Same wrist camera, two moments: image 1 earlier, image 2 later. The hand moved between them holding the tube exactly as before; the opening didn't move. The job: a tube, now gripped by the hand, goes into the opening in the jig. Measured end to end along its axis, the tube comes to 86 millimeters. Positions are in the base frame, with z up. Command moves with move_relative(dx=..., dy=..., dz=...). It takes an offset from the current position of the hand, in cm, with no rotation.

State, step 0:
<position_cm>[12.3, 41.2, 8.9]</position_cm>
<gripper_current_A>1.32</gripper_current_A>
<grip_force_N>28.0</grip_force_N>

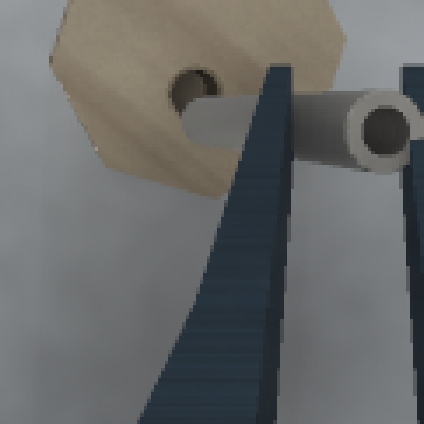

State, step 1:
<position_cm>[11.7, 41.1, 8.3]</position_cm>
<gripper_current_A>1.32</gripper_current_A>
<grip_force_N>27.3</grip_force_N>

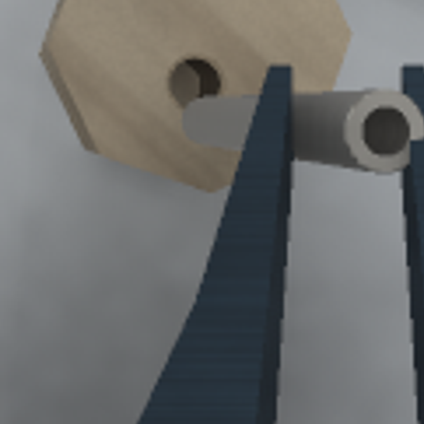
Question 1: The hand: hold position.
move_relative(dx=0.0, dy=0.0, dz=0.0)
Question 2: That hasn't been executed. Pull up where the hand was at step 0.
[12.3, 41.2, 8.9]
